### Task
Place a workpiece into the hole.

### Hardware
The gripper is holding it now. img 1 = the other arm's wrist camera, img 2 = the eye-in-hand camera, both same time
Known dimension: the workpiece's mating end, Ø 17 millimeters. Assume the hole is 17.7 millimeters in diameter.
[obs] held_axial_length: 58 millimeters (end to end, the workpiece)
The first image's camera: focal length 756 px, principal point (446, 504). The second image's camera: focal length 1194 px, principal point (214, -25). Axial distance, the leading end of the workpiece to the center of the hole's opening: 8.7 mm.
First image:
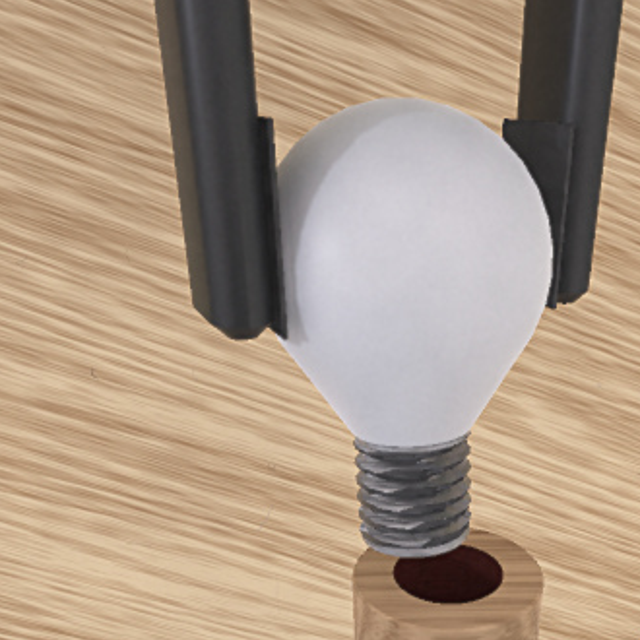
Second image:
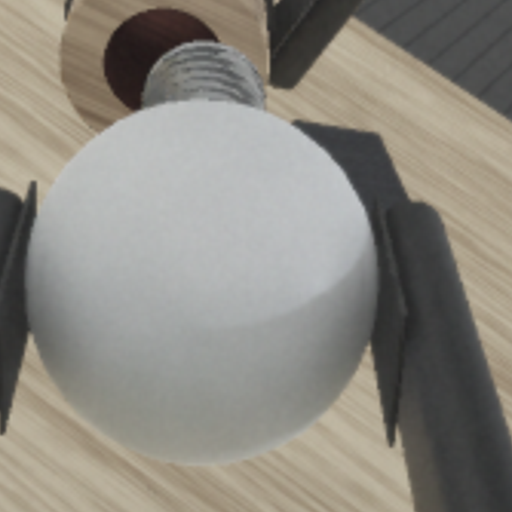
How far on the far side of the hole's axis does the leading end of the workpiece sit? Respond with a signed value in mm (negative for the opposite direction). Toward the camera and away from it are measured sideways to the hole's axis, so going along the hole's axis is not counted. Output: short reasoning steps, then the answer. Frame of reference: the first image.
The first image: leading end at (415, 533), hole at (448, 571)
The second image: leading end at (204, 91), hole at (164, 64)
Let g be the gap along the axis, d the offset away from the first image's camera, and s the offset to the right in the first image
s ≈ -5.2 mm
In the first image it looks 5.6 mm out along the axis: 0.84 g + 0.55 d + 0.01 s = 5.6
In the second image it looks 3.1 mm out along the axis: 0.42 g + 0.83 d - 0.37 s = 3.1
Solving: g = 8.7 mm, d = -3.0 mm
Final answer: -3.0

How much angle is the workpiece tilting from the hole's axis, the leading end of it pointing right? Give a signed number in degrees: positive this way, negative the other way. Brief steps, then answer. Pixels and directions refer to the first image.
Leading end at (415, 533)
50 mm back along its center line: (400, 171)
If it were straight, that would be at (420, 172)
The difference has a component of 21.0 px left
At about 8.23 px/mm, that's 21.0 / 8.23 = 2.6 mm
Its back end leans asin(2.6 / 50) = 3° that way, so its leading end points right
Final answer: 3

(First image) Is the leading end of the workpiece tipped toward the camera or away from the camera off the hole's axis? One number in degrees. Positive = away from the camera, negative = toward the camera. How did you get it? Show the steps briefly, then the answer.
If it were straight, the workpiece would be seen about 60° from end-on
It's seen about 64° from end-on
Its back end leans 64 - 60 = 4° away from the camera, so its leading end points toward the camera
Final answer: -4
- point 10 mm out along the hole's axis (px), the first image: (450, 517)
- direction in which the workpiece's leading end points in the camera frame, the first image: [0.02, 0.91, 0.41]
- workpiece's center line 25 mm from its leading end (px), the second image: (202, 199)
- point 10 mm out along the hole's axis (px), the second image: (160, 95)
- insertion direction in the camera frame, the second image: [0.01, -0.35, 0.94]
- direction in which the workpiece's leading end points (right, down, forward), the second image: [0.00, -0.42, 0.91]
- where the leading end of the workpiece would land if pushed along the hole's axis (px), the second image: (205, 65)
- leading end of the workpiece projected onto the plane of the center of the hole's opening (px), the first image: (415, 581)

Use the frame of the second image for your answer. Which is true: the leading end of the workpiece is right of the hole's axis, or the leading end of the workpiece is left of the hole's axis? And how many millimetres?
5.9 mm right

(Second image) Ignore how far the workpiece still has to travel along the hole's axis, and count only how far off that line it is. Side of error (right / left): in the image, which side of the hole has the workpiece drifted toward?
Right
